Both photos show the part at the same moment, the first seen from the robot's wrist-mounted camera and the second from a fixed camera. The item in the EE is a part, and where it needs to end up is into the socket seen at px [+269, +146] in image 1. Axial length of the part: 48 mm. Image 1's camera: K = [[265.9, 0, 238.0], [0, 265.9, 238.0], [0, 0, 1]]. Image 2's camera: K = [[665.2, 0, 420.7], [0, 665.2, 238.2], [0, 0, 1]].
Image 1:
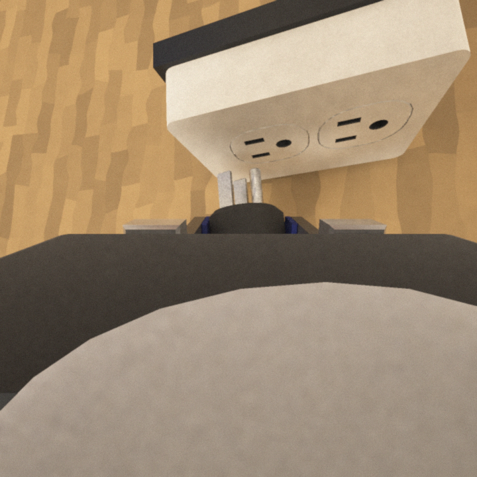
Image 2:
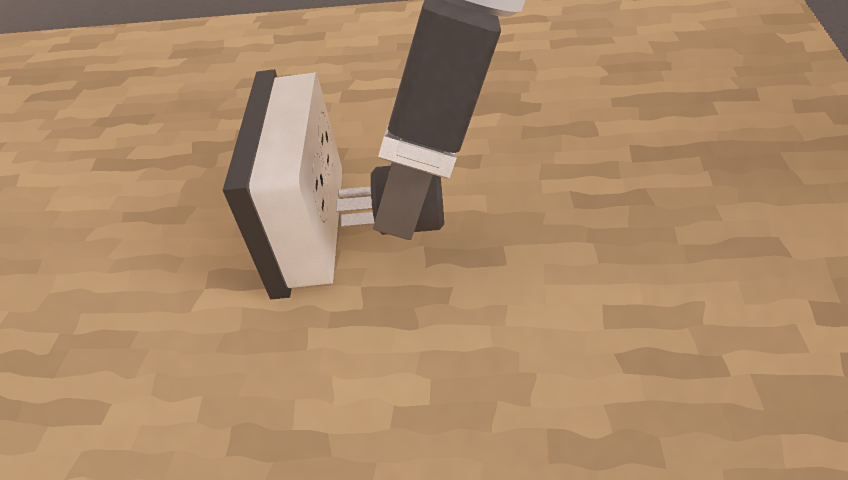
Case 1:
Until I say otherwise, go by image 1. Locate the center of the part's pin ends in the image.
(242, 173)

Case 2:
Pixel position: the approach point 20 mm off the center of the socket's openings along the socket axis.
(273, 192)

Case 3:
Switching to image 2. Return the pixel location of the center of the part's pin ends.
(338, 204)

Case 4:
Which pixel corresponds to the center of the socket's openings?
(320, 187)

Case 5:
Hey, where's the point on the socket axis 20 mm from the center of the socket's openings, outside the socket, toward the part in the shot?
(362, 182)

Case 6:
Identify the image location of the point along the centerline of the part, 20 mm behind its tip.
(381, 200)

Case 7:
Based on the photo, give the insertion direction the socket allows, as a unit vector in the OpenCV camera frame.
[-0.99, 0.11, 0.06]

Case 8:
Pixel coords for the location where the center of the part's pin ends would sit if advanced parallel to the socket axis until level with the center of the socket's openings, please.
(319, 206)

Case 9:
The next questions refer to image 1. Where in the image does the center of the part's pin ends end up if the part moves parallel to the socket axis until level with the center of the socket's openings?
(241, 153)

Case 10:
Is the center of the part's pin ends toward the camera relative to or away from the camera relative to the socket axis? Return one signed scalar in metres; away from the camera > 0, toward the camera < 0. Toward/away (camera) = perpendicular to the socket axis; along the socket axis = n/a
0.0033

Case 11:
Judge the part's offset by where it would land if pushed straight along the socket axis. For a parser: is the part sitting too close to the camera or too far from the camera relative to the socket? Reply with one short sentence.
It is too far from the camera.

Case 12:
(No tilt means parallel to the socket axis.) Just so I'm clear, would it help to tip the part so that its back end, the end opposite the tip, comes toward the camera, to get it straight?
Yes

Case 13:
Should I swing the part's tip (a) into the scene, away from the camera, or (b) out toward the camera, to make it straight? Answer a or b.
a

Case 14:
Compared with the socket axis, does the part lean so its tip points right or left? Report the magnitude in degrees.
Left, 1°

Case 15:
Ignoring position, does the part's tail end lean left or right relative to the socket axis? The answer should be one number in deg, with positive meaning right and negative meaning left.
1

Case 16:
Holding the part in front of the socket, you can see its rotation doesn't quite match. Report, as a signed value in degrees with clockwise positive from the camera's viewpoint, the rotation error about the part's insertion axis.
-15 degrees

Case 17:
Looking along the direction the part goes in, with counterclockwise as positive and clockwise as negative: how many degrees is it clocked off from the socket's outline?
15°

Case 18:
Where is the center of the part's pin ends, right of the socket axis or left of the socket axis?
Left

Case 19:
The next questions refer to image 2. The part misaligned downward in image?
Yes

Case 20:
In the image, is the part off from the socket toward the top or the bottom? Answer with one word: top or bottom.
bottom
